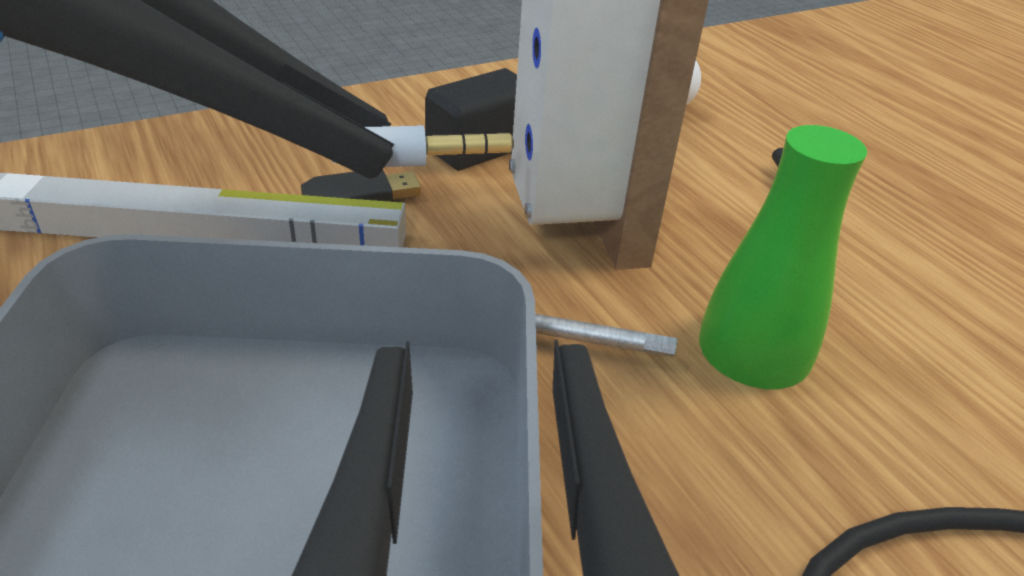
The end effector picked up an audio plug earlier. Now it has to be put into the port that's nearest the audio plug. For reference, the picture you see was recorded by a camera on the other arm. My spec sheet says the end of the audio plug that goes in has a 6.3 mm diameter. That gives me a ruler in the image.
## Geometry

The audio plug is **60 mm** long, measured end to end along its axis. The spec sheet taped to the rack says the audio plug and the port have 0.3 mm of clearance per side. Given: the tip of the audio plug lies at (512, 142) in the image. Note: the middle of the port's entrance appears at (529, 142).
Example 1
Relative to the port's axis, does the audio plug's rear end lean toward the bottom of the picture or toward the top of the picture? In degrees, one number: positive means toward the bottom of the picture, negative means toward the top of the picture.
0
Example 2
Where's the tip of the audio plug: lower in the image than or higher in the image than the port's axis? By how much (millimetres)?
0 mm
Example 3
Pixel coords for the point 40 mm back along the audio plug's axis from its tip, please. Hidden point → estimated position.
(393, 146)
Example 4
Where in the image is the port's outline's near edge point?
(531, 142)
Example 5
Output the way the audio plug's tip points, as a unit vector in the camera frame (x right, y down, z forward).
[0.98, -0.07, 0.18]
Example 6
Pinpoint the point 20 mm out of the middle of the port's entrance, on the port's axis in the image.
(470, 144)
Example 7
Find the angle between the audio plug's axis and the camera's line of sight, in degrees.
79°
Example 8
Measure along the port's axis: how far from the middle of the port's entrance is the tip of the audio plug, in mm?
6 mm
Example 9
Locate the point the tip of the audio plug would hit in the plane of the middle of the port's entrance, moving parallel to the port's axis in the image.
(529, 142)
